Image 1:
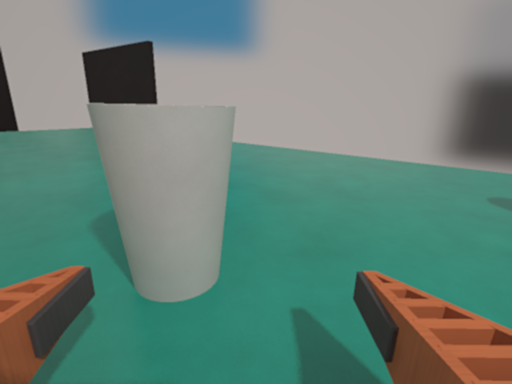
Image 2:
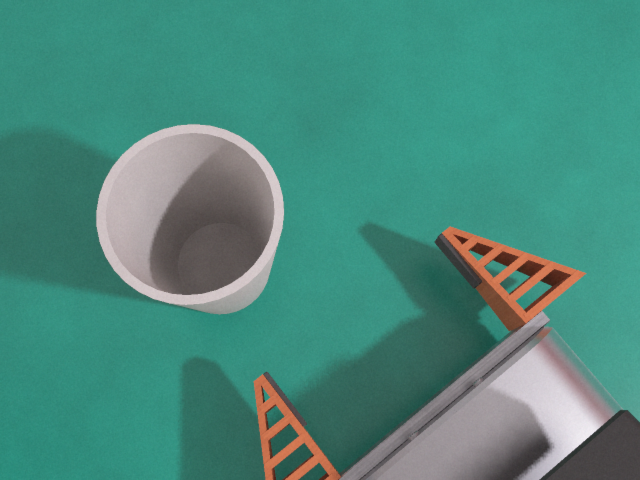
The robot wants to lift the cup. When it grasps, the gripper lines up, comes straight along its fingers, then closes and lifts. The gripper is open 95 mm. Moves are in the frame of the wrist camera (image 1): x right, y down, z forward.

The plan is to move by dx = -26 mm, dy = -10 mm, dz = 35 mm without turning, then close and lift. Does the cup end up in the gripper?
No
